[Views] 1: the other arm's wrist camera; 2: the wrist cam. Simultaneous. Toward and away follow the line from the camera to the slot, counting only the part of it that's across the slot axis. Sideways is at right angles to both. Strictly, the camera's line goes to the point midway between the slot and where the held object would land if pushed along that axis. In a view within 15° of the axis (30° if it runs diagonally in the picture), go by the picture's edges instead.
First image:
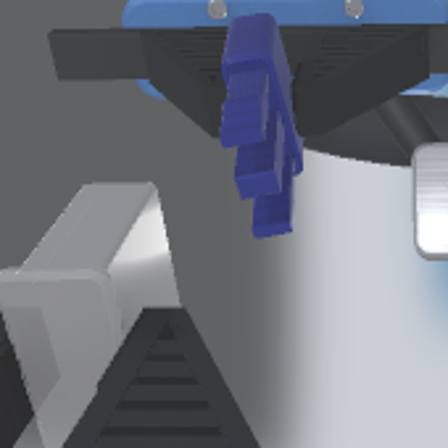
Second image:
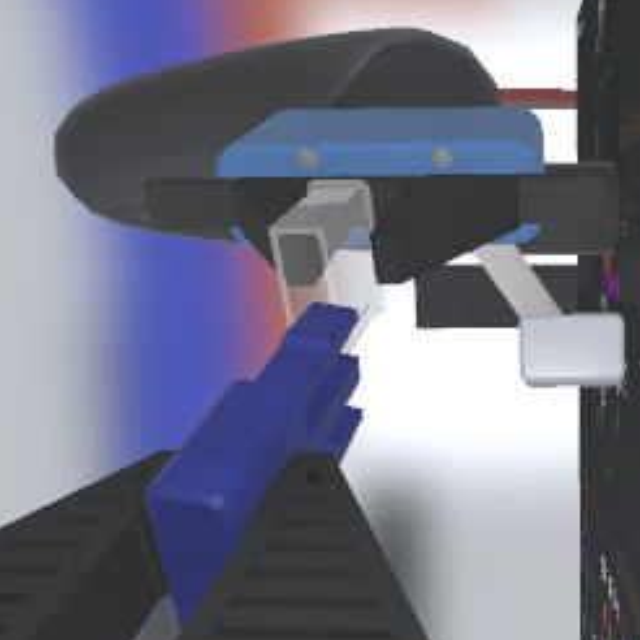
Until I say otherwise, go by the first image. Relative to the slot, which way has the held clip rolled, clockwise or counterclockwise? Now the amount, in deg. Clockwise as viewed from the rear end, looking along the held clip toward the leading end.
Clockwise, 8°
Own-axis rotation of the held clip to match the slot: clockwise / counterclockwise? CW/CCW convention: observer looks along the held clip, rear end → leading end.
Counterclockwise
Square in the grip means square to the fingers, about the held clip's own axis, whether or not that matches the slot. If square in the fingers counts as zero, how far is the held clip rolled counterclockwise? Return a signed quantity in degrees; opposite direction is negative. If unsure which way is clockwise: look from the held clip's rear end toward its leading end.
-8
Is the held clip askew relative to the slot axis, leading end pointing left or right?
Right
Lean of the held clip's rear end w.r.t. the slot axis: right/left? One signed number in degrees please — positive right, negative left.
-7
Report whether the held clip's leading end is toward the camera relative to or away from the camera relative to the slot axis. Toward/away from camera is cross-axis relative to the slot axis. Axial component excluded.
Toward
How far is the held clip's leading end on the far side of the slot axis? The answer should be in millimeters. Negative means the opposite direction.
-7
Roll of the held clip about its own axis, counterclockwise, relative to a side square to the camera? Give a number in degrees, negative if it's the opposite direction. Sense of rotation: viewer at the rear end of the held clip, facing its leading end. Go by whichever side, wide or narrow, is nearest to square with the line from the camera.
-21
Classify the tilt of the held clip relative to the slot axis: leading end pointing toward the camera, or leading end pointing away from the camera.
Away
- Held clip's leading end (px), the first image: [257, 186]
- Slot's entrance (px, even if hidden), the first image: [137, 266]
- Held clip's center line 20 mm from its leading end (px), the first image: [262, 135]
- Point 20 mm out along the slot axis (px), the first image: [167, 211]
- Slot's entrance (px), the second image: [308, 297]
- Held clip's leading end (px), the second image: [338, 363]
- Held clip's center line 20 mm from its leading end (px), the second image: [293, 435]
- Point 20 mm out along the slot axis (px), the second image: [274, 338]
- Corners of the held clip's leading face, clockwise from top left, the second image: [311, 300], [358, 308], [362, 419], [320, 412]
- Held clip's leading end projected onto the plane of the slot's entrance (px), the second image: [380, 297]
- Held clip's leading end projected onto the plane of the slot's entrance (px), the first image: [230, 263]
